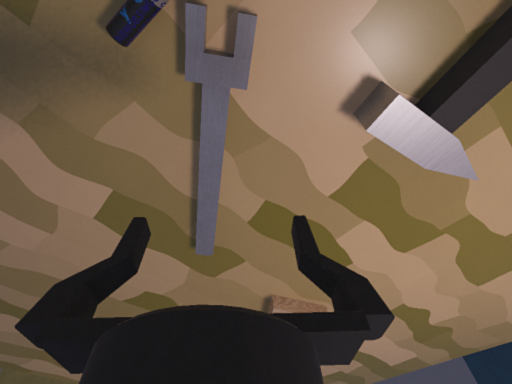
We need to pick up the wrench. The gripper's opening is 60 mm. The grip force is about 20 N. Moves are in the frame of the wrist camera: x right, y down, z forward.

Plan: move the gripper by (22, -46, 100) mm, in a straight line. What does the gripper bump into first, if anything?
Nothing

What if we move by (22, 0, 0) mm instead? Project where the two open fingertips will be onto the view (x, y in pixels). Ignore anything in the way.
(201, 226) and (343, 225)

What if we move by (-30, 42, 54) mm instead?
(134, 283) and (232, 281)

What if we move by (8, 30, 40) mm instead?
(190, 270) and (296, 268)

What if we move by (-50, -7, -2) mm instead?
(25, 209) and (174, 208)

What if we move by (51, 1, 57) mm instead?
(266, 216) and (360, 215)

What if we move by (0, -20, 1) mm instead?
(149, 179) and (291, 178)

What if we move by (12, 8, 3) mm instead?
(179, 243) and (317, 241)

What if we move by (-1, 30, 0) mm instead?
(146, 299) and (289, 296)
